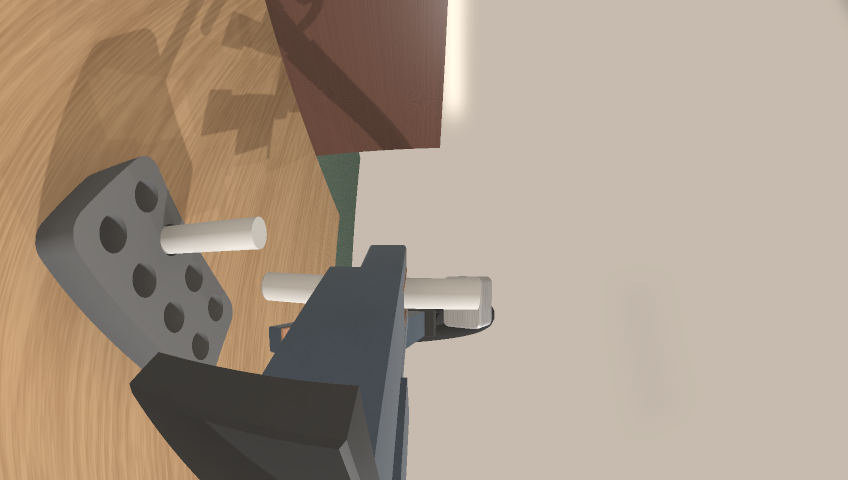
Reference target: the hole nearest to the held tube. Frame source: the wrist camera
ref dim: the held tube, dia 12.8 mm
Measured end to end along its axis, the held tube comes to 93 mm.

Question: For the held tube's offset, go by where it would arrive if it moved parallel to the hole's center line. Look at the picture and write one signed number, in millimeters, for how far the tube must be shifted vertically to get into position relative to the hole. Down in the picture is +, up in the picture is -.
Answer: -4.3 mm

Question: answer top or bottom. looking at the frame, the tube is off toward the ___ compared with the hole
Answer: bottom

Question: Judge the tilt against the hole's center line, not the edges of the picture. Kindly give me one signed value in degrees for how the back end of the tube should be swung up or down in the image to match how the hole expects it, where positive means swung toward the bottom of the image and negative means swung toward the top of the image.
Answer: -4.0°

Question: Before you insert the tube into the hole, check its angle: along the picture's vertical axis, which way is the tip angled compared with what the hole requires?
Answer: Up
